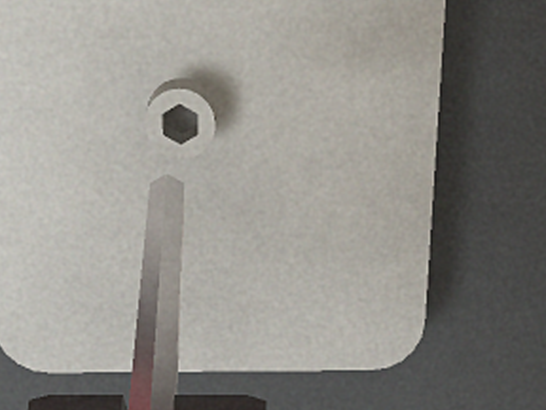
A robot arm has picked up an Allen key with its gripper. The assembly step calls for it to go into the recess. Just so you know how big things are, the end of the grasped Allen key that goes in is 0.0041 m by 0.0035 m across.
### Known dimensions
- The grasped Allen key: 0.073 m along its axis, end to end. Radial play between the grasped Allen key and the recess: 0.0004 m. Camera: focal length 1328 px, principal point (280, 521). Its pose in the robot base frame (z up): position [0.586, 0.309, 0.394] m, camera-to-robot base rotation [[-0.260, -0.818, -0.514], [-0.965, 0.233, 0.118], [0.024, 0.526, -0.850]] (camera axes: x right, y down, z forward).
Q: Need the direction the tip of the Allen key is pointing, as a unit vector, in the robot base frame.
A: [0.08, 0.00, -1.00]

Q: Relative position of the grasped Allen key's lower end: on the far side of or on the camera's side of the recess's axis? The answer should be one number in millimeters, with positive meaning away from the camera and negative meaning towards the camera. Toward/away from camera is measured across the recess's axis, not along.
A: 0
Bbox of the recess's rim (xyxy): [162, 104, 198, 143]
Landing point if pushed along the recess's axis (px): (178, 120)

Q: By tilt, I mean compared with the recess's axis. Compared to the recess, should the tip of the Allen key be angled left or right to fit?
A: Right.

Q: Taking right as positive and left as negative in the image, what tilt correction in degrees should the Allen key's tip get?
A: 2°
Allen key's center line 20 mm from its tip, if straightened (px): (156, 260)

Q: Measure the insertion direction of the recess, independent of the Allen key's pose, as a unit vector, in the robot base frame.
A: [0.00, 0.00, -1.00]
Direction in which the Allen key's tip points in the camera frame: [-0.04, -0.59, 0.81]
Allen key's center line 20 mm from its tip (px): (161, 276)

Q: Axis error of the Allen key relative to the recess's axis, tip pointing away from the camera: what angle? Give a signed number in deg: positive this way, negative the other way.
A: -4

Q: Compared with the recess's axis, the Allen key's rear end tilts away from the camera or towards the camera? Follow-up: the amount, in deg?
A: 4° away

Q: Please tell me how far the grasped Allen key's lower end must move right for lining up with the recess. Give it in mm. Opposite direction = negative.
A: 0

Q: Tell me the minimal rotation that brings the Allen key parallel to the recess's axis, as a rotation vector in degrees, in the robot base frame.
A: [0, 5, 0]
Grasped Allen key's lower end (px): (167, 191)
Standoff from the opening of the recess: 27 mm

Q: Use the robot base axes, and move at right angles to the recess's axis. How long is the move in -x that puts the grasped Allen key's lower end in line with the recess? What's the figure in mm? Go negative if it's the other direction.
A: 0
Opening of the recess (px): (180, 124)
